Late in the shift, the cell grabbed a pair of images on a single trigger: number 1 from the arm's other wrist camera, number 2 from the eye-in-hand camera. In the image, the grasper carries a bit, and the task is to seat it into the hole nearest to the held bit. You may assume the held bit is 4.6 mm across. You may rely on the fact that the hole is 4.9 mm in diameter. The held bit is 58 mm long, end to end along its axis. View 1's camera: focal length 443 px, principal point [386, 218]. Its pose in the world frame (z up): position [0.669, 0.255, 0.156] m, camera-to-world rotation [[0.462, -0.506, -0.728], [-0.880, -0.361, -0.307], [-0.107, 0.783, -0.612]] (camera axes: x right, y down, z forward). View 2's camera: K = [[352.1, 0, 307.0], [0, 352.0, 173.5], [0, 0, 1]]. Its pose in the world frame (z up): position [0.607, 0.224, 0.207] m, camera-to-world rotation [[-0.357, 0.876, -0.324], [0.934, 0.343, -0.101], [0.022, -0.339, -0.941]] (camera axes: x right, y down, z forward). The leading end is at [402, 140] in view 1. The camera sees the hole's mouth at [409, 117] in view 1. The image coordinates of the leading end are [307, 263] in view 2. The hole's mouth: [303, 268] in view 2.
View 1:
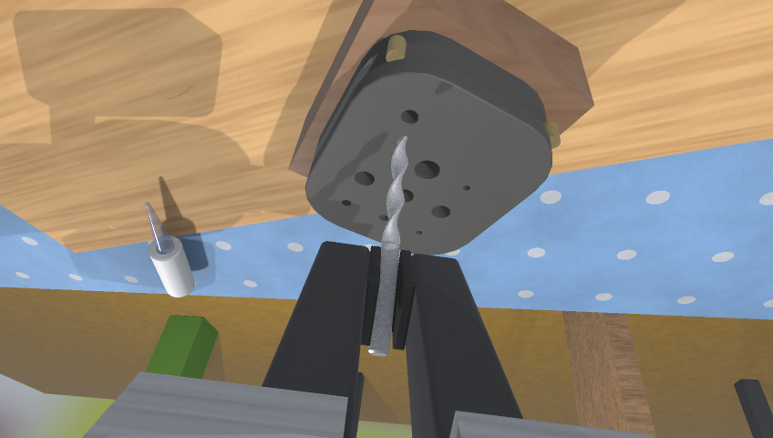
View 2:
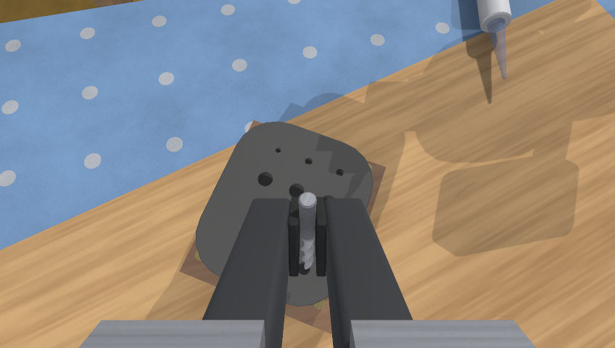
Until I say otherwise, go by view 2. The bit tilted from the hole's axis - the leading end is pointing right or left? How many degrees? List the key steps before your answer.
Leading end at [307, 263]
50 mm back along its center line: [307, 211]
If it were straight, that would be at [311, 245]
The difference has a component of 4.1 px left
At about 3.75 px/mm, that's 4.1 / 3.75 = 1.1 mm
Its tail end leans asin(1.1 / 50) = 1° that way, so its leading end points right
Answer: 1 degree right
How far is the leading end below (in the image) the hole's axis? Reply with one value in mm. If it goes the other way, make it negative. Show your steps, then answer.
Leading end at [307, 263], hole at [303, 268]
Gap along the axis ≈ 8.8 mm
Pushed straight in, it lands at [307, 266]
Its miss has a component of 2.8 px up in the image
Scale that way ≈ 2.47 px/mm
Offset = 2.8 / 2.47 = 1.1 mm
Answer: -1.1
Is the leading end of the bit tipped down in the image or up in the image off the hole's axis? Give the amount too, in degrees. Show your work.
Leading end at [307, 263]
50 mm back along its center line: [307, 211]
If it were straight, that would be at [311, 245]
The difference has a component of 33.9 px up in the image
At about 3.72 px/mm, that's 33.9 / 3.72 = 9.1 mm
Its tail end leans asin(9.1 / 50) = 10° that way, so its leading end points down in the image
Answer: 10 degrees down
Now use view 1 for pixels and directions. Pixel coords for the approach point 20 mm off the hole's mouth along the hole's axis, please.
[404, 167]
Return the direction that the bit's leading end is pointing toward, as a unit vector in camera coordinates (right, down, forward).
[0.11, -0.88, 0.46]
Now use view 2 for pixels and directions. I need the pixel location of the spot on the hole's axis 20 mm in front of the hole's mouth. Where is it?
[304, 264]
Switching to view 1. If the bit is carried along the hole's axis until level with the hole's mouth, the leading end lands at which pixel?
[404, 119]
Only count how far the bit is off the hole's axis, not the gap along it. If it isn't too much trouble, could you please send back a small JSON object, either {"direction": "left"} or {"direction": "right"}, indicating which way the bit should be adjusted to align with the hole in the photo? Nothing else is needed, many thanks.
{"direction": "right"}
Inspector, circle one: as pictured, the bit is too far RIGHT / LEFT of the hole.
Left
